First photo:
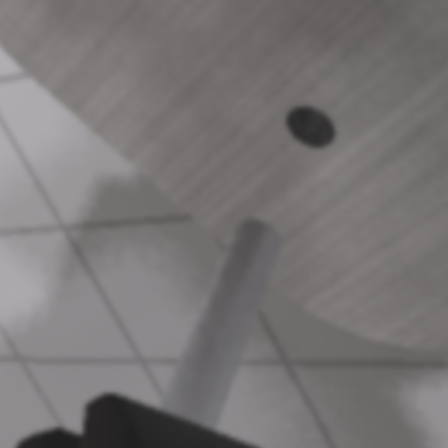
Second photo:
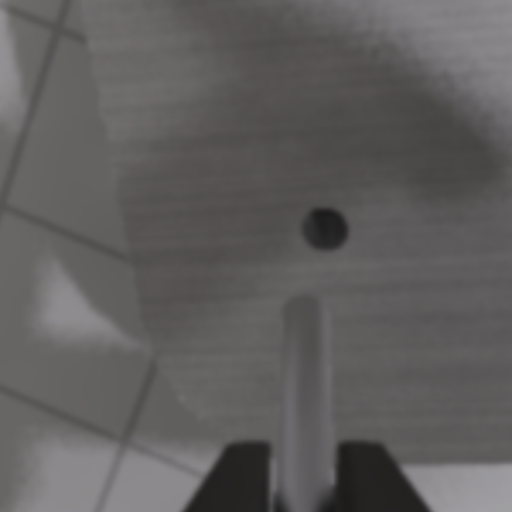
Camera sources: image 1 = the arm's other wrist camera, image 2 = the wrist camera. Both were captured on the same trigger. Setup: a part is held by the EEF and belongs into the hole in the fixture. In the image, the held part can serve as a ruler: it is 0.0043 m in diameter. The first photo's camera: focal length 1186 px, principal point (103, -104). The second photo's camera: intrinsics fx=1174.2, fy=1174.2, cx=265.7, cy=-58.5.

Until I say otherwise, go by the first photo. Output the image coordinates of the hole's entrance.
(310, 127)
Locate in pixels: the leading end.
(258, 239)
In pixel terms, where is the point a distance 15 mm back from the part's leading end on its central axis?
(207, 367)
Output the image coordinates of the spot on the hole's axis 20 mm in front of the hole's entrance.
(230, 272)
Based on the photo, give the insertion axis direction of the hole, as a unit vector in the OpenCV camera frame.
[0.46, -0.46, 0.76]
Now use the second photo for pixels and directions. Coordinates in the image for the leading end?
(304, 315)
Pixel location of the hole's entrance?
(325, 229)
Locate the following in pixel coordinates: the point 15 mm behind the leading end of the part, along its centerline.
(304, 425)
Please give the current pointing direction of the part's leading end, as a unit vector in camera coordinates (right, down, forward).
[0.03, -0.26, 0.96]
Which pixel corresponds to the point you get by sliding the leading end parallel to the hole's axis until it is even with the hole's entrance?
(325, 236)
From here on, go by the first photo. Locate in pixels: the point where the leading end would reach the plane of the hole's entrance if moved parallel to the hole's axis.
(315, 132)
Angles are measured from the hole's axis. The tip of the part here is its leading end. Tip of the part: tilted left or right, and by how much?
Left by 4°
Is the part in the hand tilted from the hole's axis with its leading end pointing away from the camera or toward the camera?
Away
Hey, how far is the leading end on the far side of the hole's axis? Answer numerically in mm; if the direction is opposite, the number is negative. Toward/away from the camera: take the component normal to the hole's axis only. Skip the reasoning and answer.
0.3
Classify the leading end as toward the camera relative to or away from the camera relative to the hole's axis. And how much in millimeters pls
Away, 0.3 mm
